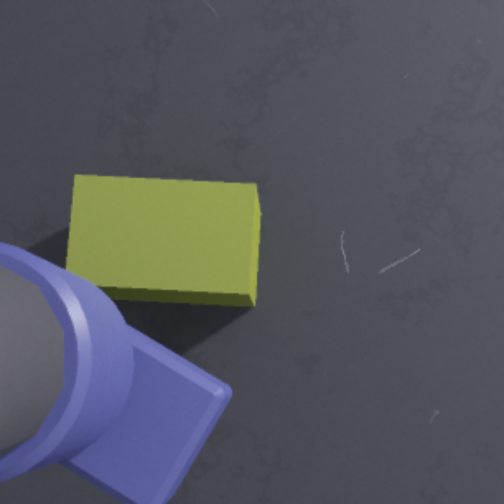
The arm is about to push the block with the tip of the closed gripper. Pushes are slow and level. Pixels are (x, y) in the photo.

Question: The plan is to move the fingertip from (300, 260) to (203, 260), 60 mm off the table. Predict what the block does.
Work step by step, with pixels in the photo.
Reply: In the photo, it goes mostly left.
The center of mass is at (171, 245). Projected to the push's height, it's at (164, 237).
The push's line passes below the center of mass.
Pushing left, below the center of mass, turns it clockwise.
Answer: It slides, and turns clockwise by about 15° (seen from above).
